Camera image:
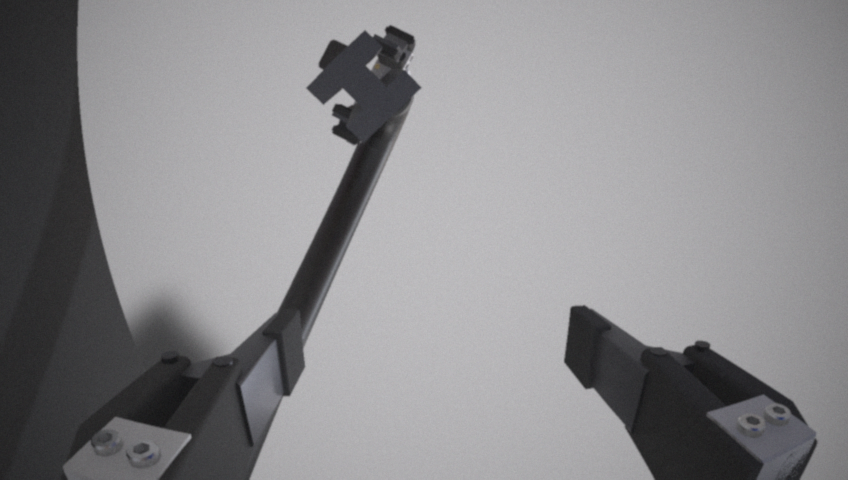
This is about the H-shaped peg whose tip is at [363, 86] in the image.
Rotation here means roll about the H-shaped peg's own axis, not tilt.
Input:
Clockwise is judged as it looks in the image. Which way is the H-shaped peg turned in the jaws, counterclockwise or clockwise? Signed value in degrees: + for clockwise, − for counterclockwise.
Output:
+18

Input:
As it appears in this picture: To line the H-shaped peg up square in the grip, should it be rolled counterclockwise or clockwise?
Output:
Counterclockwise

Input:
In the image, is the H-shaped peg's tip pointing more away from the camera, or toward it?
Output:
Toward
